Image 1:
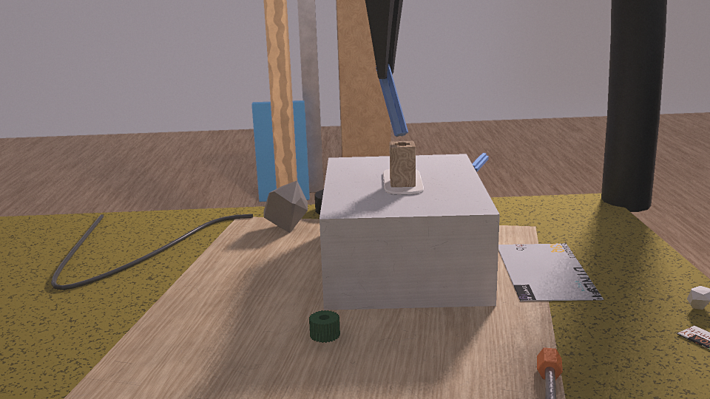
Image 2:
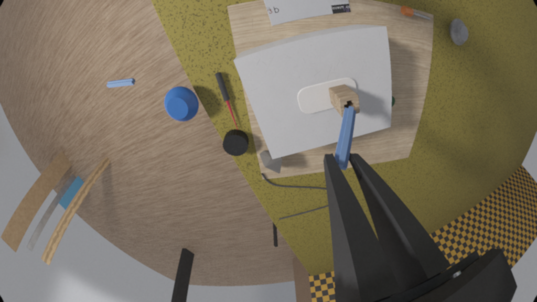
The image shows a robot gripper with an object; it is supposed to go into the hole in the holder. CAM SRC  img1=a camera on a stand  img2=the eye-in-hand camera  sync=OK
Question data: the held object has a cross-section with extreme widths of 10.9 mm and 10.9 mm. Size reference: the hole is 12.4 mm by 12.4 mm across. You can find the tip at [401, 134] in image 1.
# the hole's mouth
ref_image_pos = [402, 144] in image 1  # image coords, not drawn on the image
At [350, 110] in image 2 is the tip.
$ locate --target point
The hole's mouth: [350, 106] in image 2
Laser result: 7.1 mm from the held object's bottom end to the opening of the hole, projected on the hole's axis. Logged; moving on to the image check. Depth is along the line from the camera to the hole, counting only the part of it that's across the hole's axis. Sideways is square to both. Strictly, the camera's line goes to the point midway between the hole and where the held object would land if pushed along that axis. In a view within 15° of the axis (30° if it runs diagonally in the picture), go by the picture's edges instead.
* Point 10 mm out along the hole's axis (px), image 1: [402, 132]
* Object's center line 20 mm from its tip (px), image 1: [395, 112]
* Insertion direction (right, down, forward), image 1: [0.03, 0.95, 0.32]
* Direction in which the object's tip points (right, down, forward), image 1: [0.25, 0.95, -0.19]
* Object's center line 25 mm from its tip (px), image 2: [346, 130]
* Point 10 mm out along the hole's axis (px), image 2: [354, 110]
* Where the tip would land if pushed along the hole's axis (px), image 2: [347, 107]
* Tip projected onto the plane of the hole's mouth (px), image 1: [401, 143]

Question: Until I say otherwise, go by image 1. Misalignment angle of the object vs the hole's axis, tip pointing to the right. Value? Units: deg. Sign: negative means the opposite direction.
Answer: +15

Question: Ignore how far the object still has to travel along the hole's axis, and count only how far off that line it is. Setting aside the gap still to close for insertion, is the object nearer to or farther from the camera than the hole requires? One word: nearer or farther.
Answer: farther

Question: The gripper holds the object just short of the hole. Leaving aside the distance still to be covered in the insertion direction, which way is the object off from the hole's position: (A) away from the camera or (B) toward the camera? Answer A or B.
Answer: A

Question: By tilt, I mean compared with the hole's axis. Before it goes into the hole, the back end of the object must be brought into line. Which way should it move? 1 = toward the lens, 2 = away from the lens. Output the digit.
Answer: 1

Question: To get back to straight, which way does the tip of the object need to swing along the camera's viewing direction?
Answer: Away from the camera

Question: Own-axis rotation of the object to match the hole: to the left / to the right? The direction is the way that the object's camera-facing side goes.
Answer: Right

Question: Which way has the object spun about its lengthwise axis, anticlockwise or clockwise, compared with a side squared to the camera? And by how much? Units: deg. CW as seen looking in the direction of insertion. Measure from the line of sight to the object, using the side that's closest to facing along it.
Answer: Unclear from this view: probably between 38° clockwise and 3° clockwise. A closer look or another angle would help.
